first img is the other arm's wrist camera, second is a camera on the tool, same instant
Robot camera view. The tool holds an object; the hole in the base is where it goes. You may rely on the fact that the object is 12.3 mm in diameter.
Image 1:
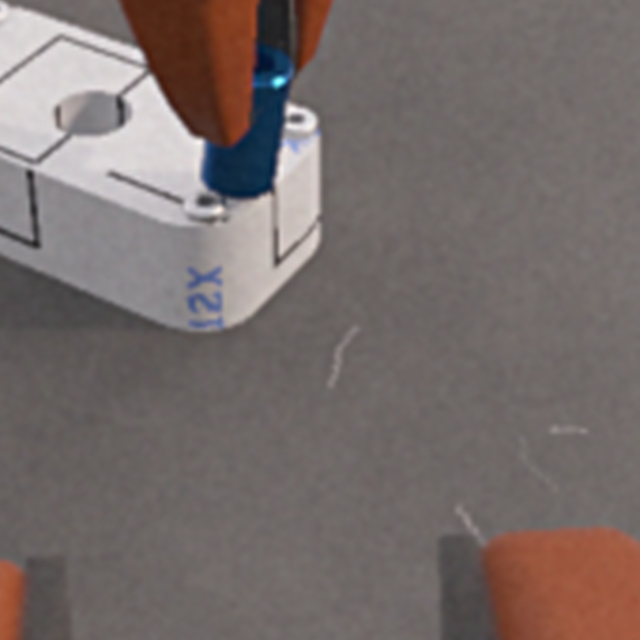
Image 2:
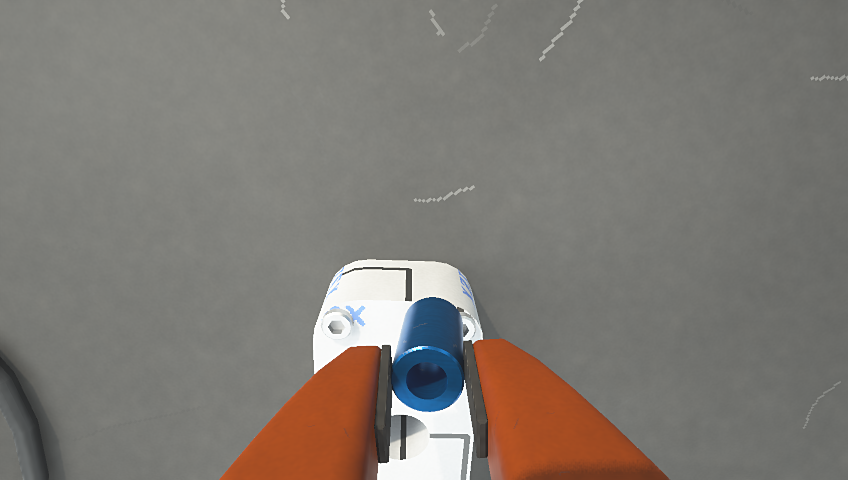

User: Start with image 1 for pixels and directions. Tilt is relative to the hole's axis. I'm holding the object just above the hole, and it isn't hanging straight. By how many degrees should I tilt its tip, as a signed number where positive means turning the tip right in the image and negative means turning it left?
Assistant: 7.8°
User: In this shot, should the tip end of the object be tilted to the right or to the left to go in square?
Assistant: It should be tilted to the right.
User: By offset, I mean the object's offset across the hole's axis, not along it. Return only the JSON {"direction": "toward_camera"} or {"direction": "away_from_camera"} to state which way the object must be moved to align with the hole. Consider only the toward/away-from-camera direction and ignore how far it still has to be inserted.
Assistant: {"direction": "away_from_camera"}
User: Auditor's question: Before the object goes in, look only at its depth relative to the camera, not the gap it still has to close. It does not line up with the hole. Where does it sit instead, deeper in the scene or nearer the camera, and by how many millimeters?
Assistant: Nearer the camera, 24.8 mm
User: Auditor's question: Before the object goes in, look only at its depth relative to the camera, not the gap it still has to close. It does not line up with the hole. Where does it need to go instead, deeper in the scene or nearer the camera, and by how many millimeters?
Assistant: Deeper in the scene, 24.8 mm
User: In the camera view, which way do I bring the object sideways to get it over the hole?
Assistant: To the left
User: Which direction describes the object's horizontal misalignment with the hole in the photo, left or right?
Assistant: Right
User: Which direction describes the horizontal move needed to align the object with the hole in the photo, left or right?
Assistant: Left
